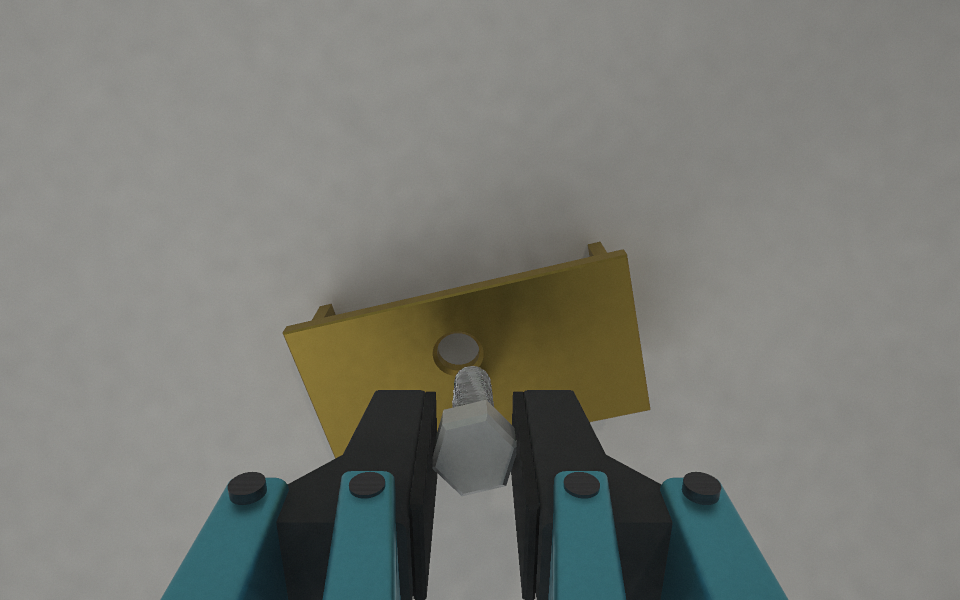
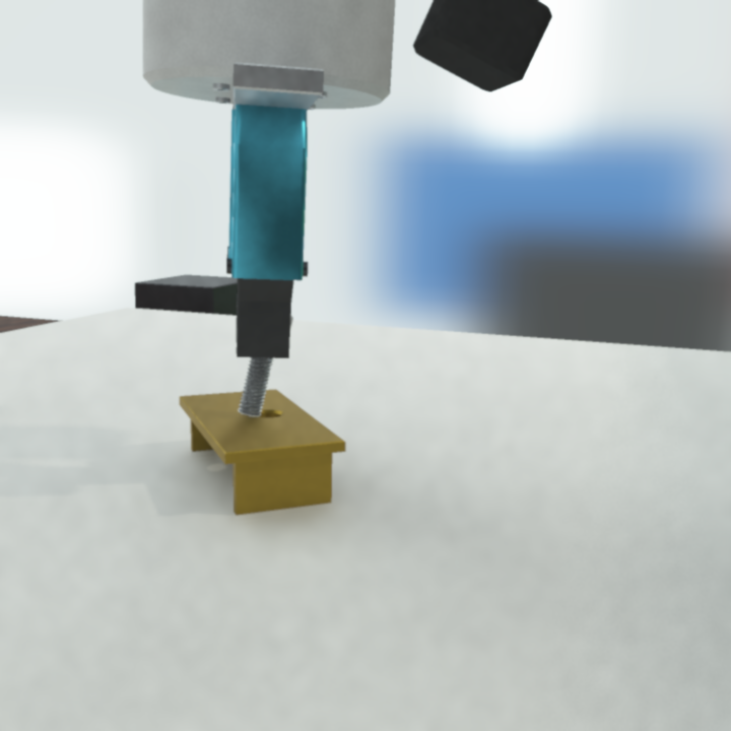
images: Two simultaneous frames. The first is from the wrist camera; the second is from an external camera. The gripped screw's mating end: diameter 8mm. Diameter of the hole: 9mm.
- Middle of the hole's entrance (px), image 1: (458, 354)
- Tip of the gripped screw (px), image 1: (472, 383)
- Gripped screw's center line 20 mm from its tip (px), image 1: (473, 418)
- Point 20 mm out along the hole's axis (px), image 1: (455, 407)
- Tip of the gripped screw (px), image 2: (249, 413)
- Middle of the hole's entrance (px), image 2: (268, 413)
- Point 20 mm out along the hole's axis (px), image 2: (268, 356)
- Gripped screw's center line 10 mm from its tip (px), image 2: (255, 385)
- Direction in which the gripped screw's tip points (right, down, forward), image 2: [-0.24, 0.95, 0.18]
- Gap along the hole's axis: 1.0 mm
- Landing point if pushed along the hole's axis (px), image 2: (249, 416)
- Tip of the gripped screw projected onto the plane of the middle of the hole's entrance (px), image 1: (472, 380)
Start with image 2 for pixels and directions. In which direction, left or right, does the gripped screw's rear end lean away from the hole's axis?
Right
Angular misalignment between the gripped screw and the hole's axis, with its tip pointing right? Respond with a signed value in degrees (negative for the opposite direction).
-13
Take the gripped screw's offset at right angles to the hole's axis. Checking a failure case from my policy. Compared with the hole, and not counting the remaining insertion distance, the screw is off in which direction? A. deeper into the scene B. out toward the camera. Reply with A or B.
B
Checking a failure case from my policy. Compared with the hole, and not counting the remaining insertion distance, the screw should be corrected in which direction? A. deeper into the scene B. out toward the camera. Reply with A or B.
A
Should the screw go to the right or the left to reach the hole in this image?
The right
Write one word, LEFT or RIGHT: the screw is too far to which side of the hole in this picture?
LEFT
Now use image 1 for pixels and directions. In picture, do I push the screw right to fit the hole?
No
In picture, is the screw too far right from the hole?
Yes
